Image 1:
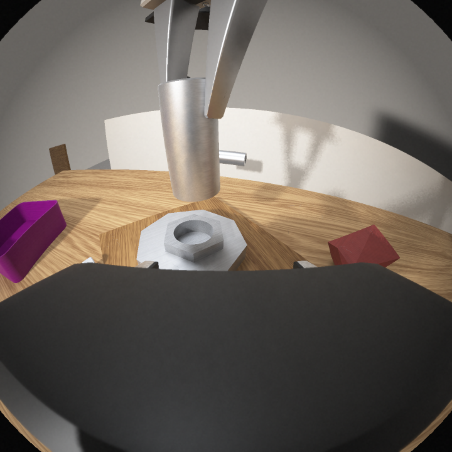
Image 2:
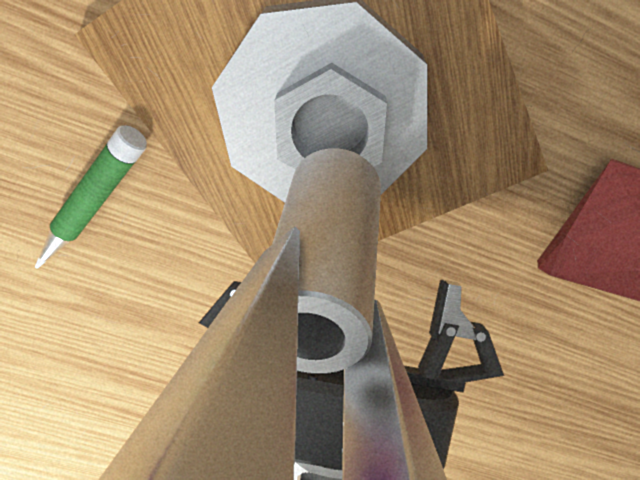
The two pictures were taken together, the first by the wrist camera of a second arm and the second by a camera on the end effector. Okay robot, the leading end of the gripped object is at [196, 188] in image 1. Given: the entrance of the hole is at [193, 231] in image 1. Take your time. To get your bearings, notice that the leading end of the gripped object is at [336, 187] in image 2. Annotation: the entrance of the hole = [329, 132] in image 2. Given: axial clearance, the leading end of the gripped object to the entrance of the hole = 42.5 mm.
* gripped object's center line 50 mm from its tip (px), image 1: [190, 121]
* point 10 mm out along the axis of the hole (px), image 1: [192, 221]
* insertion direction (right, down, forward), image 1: [-0.05, 0.81, 0.58]
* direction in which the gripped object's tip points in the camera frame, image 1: [0.01, 0.76, 0.65]
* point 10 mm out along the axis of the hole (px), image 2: [328, 141]
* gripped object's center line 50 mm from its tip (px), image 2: [320, 273]
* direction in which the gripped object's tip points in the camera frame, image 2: [0.12, -0.64, 0.76]
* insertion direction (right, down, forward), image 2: [0.05, -0.58, 0.81]
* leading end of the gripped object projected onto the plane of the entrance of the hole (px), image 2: [338, 142]
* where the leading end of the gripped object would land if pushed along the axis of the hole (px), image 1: [198, 234]
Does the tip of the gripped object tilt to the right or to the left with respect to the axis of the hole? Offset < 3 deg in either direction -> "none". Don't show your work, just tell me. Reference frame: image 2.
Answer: right
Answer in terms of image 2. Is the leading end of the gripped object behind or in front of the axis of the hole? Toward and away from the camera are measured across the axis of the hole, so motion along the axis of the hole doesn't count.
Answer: behind
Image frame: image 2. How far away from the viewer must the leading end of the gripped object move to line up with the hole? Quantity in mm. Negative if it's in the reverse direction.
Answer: -5
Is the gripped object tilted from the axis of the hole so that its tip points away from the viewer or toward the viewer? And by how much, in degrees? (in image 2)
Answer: toward, 5 deg
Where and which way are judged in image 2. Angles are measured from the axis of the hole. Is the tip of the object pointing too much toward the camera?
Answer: Yes
